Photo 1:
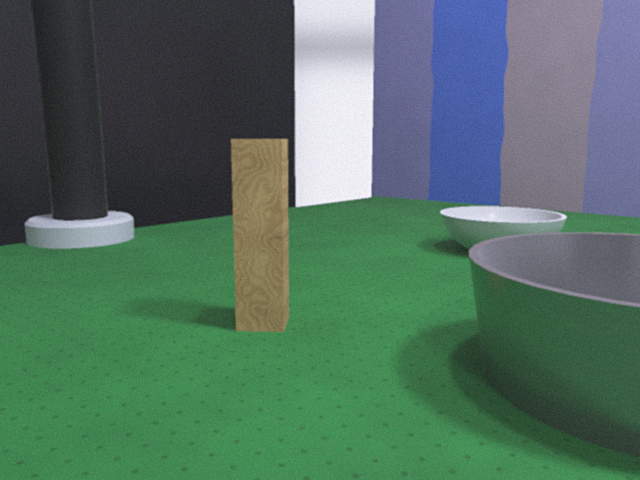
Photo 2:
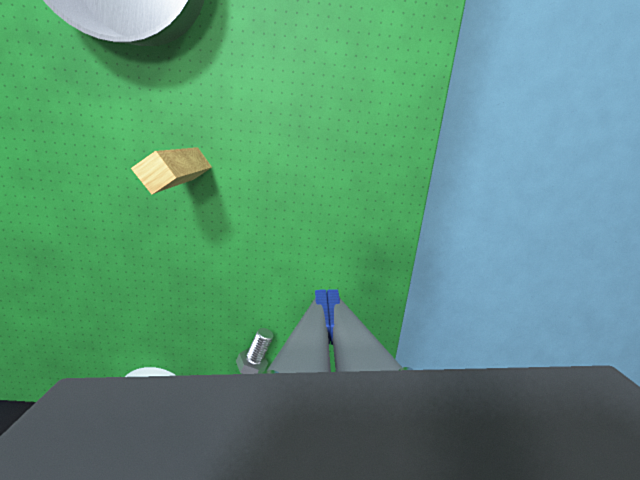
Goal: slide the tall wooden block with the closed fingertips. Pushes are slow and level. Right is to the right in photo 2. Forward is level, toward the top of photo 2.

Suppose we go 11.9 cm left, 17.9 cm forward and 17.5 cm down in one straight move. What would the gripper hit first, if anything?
The pan

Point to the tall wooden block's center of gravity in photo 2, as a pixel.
[177, 167]
